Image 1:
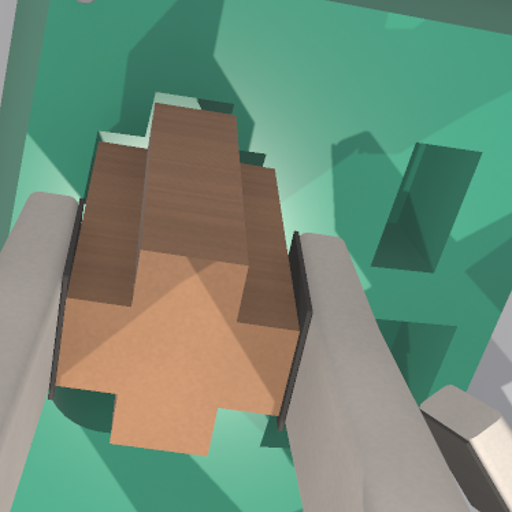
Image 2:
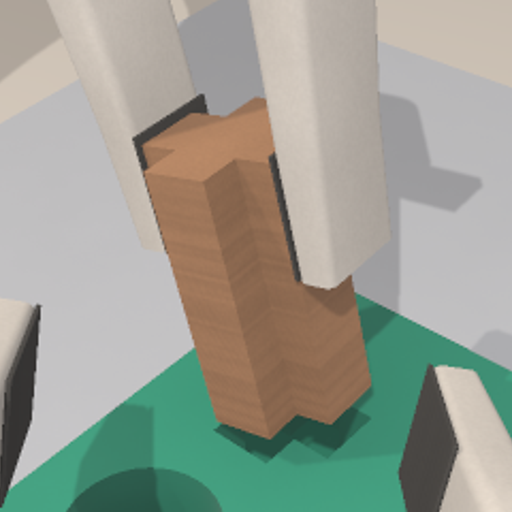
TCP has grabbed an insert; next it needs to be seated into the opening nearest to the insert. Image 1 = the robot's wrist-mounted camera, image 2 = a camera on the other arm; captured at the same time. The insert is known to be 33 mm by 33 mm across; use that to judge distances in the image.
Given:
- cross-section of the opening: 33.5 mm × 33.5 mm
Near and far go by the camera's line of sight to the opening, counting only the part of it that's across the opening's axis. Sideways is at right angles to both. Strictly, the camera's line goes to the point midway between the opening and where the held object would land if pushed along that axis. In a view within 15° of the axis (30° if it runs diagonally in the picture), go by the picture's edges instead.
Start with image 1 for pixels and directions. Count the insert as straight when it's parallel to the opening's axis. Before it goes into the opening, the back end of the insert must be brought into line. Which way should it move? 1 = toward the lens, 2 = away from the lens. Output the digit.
2

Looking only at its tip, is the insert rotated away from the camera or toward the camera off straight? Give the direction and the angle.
Away from the camera, 8°

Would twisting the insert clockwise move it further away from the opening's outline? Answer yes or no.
No

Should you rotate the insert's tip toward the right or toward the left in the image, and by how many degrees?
Toward the left, 10°
